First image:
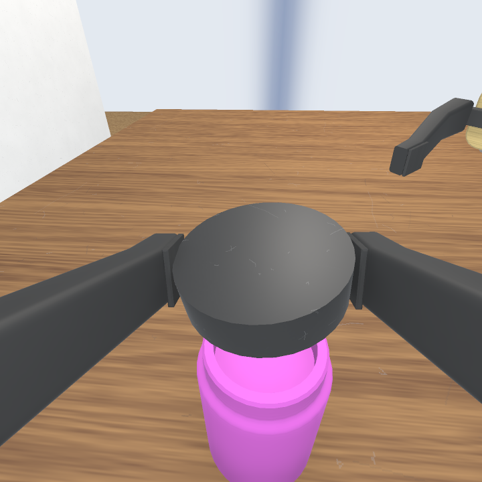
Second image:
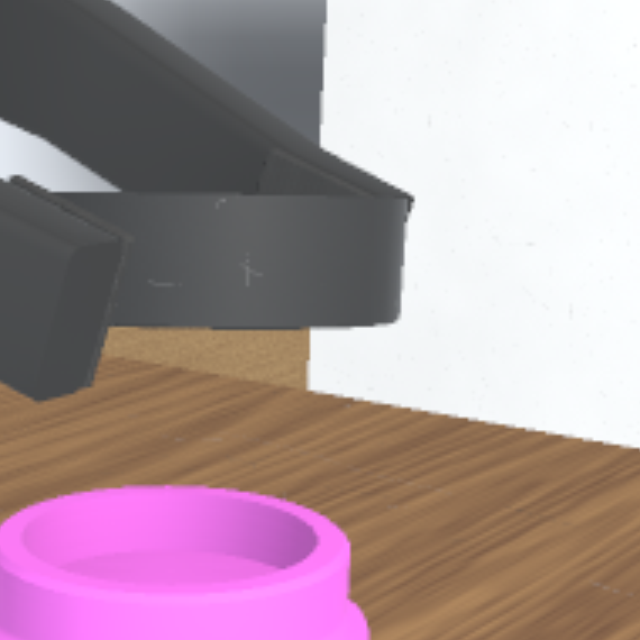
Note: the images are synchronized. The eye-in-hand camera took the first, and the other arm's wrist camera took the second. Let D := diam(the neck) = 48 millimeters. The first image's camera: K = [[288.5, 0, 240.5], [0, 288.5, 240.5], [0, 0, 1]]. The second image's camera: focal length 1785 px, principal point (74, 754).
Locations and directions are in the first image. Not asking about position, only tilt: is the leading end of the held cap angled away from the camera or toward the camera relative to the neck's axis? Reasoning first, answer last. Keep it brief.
Leading end at (264, 282)
10 mm back along its center line: (261, 260)
If it were straight, that would be at (265, 258)
The difference has a component of 1.5 px toward the camera
At about 2.03 px/mm, that's 1.5 / 2.03 = 0.7 mm
Its tail end leans asin(0.7 / 10) = 4° that way, so its leading end points away from the camera
=> Away
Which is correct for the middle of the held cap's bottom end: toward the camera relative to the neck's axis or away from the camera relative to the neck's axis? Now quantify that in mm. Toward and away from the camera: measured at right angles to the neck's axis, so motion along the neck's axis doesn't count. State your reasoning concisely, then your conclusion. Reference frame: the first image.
The first image: leading end at (264, 282), neck at (264, 341)
The second image: leading end at (187, 315), neck at (169, 535)
Let g be the gap along the axis, d the offset away from the first image's camera, and s the offset to the right in the first image
s ≈ -1.4 mm
In the first image it looks 18.1 mm out along the axis: 0.59 g + 0.81 d + 0.01 s = 18.1
In the second image it looks 27.6 mm out along the axis: 0.95 g - 0.19 d - 0.24 s = 27.6
Solving: g = 29.0 mm, d = 1.3 mm
=> Away, 1.3 mm
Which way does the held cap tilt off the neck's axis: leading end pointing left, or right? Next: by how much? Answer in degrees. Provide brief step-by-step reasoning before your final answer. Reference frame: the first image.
Leading end at (264, 282)
10 mm back along its center line: (261, 260)
If it were straight, that would be at (265, 258)
The difference has a component of 3.9 px left
At about 3.27 px/mm, that's 3.9 / 3.27 = 1.2 mm
Its tail end leans asin(1.2 / 10) = 7° that way, so its leading end points right
=> Right, 7°
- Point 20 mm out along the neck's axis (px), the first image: (267, 304)
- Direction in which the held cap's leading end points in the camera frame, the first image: [0.13, 0.78, 0.62]
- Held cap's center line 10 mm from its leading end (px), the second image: (190, 232)
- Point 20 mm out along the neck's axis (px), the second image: (171, 386)
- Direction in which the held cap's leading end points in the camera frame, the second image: [-0.02, 0.96, 0.29]
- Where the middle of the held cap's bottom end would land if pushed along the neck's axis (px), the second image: (182, 534)
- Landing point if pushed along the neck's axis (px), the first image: (261, 338)
